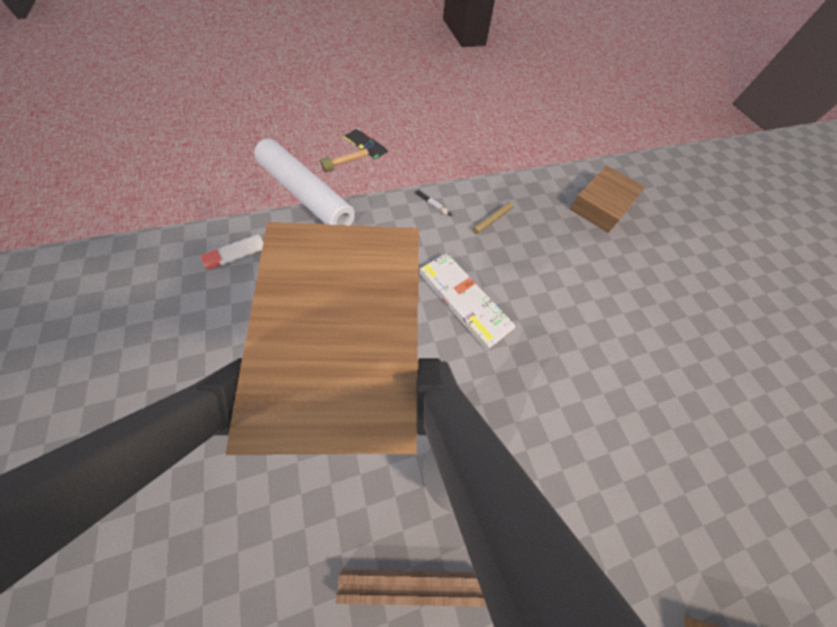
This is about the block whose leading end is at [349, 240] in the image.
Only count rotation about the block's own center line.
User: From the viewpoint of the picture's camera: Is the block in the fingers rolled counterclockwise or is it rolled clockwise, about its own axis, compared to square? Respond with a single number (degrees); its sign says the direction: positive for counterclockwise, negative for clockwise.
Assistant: -4.0
